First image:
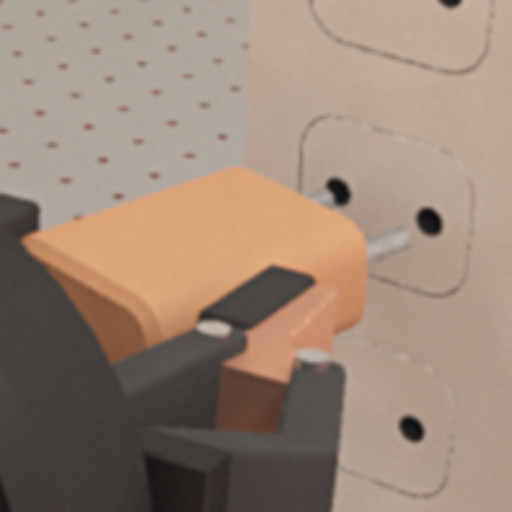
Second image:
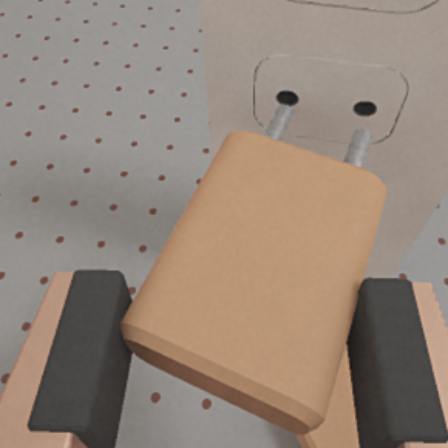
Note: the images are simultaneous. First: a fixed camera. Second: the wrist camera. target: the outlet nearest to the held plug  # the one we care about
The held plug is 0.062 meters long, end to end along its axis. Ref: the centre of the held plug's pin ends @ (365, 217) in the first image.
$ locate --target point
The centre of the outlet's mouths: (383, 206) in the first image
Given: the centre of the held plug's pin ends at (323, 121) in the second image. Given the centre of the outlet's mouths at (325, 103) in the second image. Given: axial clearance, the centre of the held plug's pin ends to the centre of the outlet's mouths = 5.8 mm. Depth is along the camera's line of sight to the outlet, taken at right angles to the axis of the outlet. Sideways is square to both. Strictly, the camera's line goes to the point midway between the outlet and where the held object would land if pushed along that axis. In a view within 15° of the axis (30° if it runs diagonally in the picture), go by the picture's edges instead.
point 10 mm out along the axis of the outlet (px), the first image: (352, 225)
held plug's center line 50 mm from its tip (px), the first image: (137, 305)
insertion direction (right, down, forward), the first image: [0.46, -0.34, 0.82]
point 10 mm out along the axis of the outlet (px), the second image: (322, 134)
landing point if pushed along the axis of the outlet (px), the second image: (325, 103)
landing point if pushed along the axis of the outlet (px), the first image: (383, 207)
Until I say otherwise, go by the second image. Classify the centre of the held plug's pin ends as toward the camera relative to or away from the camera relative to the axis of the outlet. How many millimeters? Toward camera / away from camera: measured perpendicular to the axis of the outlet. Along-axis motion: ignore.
away, 0.1 mm
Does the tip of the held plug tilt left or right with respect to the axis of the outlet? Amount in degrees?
right, 13 degrees
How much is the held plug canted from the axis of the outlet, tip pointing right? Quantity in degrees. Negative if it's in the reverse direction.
+13
